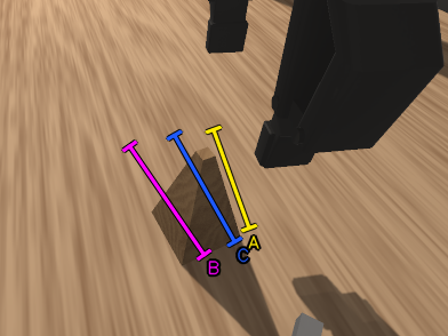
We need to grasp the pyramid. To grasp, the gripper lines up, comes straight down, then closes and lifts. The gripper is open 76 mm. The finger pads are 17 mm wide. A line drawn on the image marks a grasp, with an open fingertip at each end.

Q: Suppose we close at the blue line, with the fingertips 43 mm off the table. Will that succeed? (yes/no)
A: yes
